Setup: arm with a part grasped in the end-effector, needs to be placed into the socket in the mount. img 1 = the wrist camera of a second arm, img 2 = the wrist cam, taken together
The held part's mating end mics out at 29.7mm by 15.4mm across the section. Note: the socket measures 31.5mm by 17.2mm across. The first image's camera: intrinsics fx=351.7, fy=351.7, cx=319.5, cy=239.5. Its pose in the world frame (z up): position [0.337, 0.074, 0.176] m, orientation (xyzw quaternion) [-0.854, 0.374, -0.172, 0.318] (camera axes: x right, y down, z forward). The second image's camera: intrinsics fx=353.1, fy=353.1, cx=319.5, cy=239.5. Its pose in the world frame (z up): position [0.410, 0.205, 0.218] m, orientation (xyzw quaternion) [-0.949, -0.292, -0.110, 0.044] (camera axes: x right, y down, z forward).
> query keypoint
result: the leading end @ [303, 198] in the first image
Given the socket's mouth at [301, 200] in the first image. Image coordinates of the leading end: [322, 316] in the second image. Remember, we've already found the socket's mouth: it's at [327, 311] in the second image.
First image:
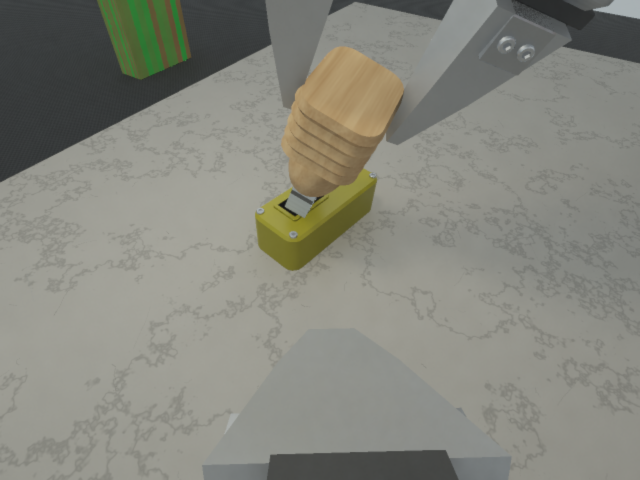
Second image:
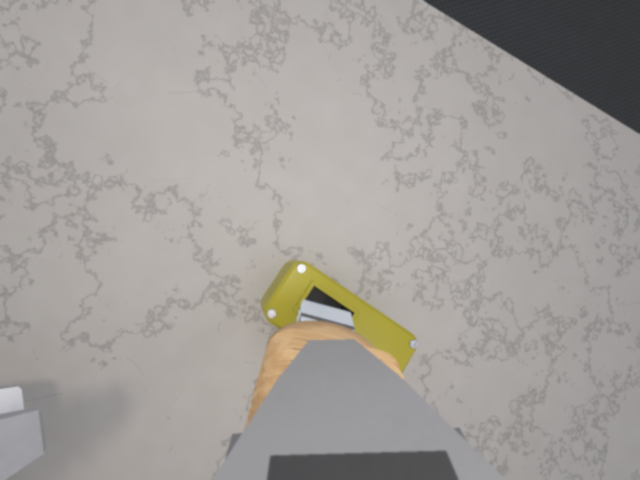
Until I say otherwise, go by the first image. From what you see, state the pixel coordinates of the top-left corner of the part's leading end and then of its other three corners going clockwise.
[303, 179], [320, 190], [304, 217], [285, 207]
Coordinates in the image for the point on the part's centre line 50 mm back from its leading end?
[326, 151]
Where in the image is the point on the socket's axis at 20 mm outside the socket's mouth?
[302, 177]
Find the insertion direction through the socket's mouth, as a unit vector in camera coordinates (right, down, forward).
[-0.06, 0.67, 0.74]
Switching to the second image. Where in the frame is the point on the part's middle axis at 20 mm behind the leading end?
[323, 333]
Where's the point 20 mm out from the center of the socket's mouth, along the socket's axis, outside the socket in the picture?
[336, 317]
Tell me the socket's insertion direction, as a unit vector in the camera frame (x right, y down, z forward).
[-0.23, 0.02, 0.97]
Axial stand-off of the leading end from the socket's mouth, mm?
5.6 mm
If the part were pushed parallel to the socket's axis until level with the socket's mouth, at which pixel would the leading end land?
[320, 314]
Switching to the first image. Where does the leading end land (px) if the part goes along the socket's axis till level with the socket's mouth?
[303, 204]
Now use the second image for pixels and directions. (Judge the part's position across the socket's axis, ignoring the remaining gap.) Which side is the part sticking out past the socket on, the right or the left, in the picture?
left
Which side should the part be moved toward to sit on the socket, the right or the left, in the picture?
right
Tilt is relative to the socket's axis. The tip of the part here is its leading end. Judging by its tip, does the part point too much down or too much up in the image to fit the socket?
up
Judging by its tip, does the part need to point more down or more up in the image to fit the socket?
down
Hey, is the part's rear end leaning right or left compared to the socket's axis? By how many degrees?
Left, 12 deg
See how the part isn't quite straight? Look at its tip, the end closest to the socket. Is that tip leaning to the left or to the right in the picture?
Right
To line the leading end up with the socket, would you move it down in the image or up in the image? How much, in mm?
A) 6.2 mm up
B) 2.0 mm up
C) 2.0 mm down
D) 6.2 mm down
B
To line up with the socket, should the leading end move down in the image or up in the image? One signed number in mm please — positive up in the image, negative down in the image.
2.0
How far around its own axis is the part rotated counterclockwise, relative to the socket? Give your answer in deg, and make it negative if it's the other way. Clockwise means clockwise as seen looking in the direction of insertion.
19
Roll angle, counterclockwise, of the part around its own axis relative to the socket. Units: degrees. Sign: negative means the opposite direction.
19
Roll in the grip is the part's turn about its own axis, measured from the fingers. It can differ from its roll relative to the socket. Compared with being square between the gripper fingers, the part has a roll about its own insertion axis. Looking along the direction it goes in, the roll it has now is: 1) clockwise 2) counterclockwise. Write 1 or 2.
1
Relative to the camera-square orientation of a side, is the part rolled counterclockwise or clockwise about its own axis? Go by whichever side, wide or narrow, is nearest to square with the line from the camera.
Clockwise
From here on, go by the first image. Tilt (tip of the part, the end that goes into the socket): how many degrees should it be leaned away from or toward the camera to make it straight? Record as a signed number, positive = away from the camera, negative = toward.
-15°
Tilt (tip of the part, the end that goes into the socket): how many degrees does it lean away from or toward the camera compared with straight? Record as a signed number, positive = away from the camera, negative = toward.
15°
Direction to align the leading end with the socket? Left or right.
Left
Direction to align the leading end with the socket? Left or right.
Left
